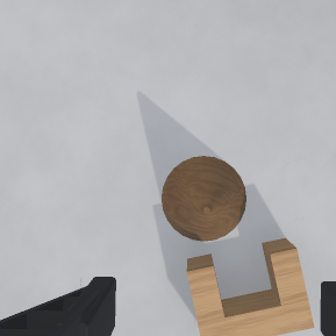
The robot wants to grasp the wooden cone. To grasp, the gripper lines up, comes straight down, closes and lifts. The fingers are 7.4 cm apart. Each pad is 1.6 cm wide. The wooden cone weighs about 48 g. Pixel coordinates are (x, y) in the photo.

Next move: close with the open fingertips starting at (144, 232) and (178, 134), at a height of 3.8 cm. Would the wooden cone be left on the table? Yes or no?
Yes
